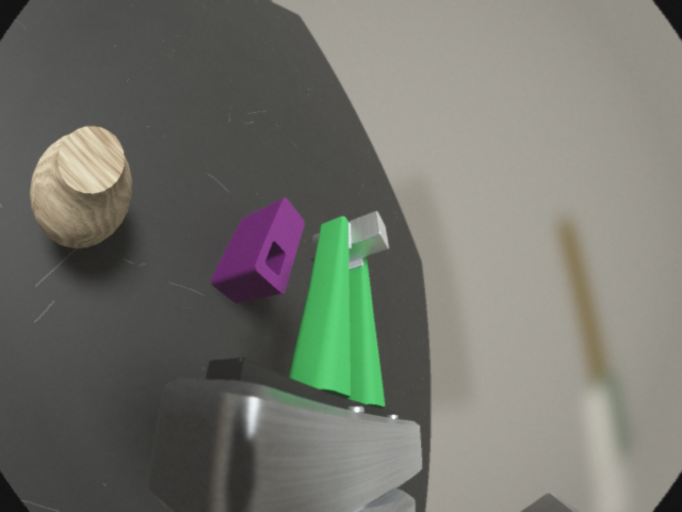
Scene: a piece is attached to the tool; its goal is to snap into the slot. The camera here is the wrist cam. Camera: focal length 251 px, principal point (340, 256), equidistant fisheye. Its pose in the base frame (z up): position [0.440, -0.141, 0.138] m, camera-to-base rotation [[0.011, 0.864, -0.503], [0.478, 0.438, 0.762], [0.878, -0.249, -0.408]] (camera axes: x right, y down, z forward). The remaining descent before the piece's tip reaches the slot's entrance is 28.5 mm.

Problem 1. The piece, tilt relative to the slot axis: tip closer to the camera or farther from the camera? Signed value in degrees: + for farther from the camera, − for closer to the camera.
-4
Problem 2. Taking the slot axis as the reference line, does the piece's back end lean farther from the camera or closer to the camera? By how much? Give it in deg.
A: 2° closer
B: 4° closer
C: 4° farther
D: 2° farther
C
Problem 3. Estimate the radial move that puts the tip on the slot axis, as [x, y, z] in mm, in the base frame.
[-3.8, -2.2, 0.0]
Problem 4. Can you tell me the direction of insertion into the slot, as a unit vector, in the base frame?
[0.00, 0.00, -1.00]
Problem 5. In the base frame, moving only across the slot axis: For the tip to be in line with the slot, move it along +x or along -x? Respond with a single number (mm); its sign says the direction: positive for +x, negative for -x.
-3.8
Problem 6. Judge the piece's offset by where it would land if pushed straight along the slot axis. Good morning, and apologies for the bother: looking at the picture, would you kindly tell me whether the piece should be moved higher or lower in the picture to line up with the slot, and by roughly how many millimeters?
Higher, by 4.4 mm
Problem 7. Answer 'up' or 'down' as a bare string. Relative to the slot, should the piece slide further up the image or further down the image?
up
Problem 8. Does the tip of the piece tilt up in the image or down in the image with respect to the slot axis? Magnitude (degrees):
Down, 3°
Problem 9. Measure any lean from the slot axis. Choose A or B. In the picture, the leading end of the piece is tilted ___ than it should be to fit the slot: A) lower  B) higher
A
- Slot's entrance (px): (276, 257)
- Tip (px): (317, 252)
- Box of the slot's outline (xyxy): [264, 239, 286, 276]
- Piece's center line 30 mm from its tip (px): (368, 234)
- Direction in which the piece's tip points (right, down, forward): [-0.89, 0.30, 0.35]
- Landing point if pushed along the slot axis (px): (277, 265)
